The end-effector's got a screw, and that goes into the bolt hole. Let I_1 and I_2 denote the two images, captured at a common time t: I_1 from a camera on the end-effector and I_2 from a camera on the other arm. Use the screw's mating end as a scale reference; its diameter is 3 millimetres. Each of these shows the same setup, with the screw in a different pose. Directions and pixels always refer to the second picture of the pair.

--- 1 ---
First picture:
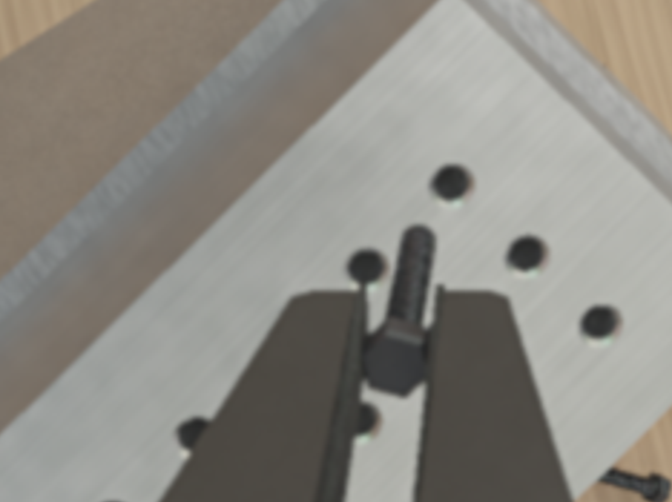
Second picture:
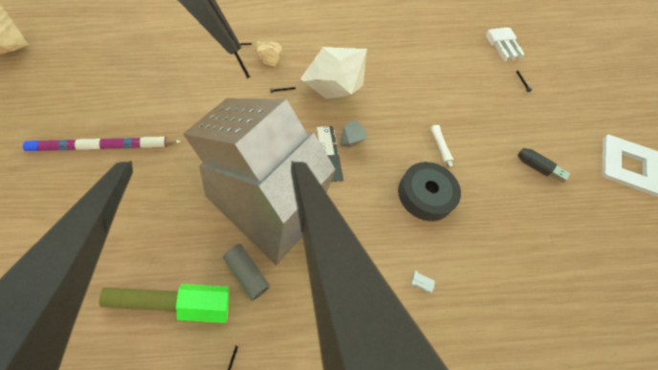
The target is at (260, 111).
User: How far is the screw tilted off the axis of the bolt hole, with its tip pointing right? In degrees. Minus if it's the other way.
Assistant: -4
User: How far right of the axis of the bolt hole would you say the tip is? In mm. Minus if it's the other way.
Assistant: +4.5
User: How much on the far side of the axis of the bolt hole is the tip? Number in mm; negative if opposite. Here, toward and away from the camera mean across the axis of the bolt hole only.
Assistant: +5.0
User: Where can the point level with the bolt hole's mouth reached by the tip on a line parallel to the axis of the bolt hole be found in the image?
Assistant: (265, 105)

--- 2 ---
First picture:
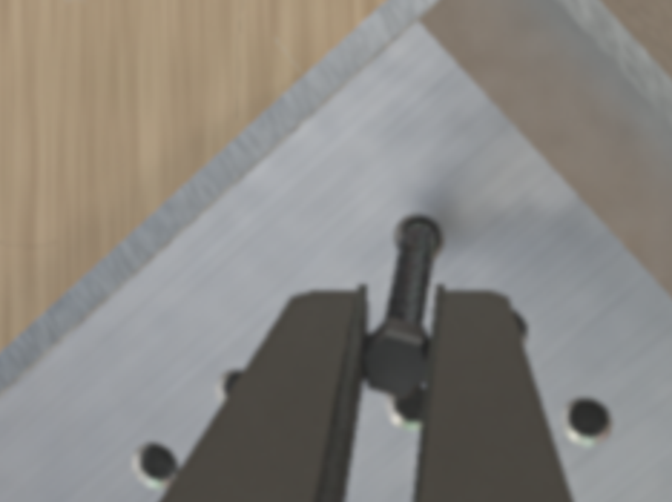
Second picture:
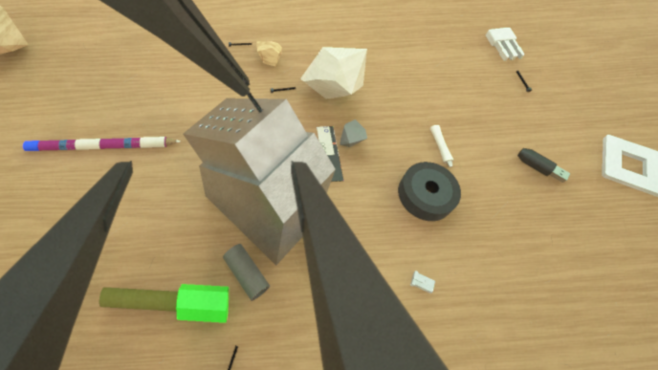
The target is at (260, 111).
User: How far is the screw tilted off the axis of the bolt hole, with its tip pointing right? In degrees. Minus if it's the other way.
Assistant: +3
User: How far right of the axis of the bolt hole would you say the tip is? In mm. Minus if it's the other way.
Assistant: 0.0
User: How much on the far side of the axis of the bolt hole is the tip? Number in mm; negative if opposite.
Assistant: -0.1
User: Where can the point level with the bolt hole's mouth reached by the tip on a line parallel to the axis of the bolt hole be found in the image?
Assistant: (260, 111)

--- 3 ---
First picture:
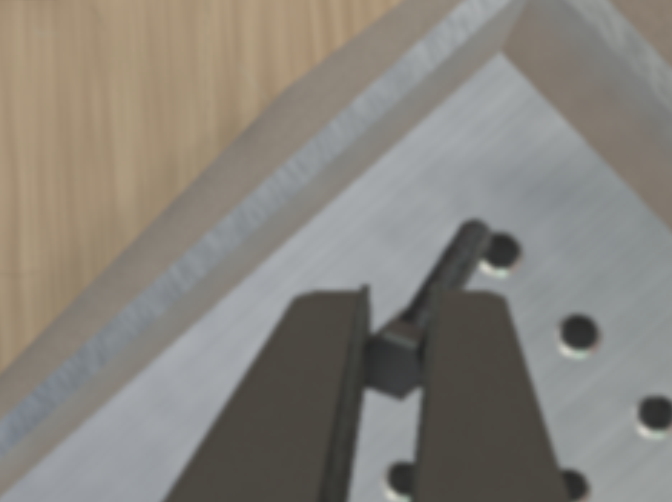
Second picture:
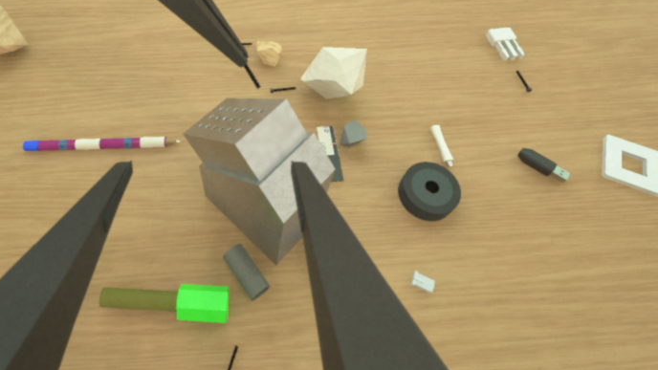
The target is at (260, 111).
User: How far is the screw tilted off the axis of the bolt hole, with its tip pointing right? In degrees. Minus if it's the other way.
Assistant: 0
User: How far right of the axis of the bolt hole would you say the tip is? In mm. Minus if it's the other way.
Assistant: +6.6
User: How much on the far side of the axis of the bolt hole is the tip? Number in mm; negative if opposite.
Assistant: -2.2
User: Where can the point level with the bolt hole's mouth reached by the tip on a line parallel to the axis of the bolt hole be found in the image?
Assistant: (270, 106)

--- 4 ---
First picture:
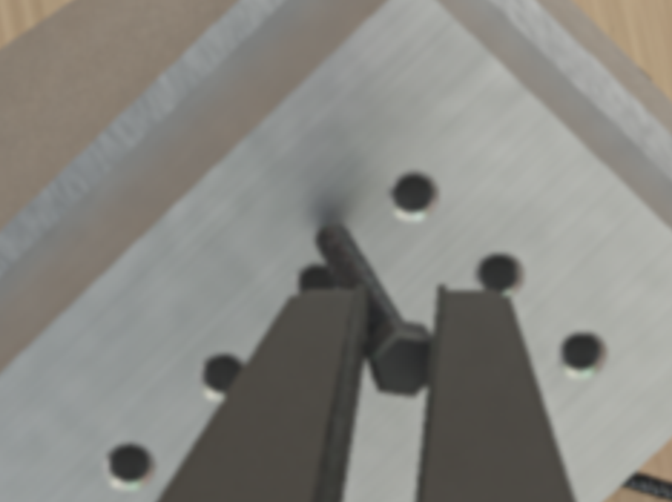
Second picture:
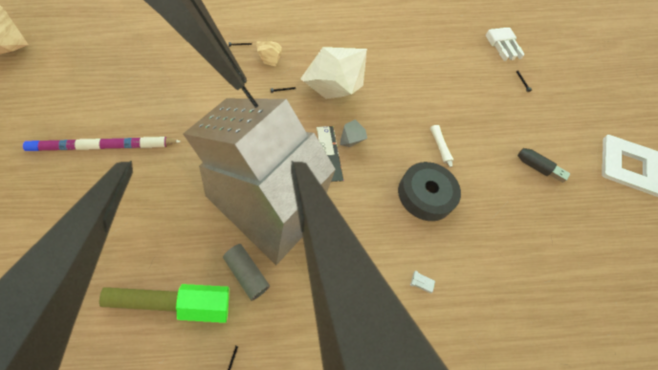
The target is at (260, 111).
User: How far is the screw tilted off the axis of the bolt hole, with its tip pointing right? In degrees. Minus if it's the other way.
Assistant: +4
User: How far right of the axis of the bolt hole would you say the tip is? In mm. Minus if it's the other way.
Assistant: -0.6
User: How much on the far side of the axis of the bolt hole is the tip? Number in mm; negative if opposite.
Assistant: +7.1
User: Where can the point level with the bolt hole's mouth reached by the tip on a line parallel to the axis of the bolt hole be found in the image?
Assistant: (257, 108)
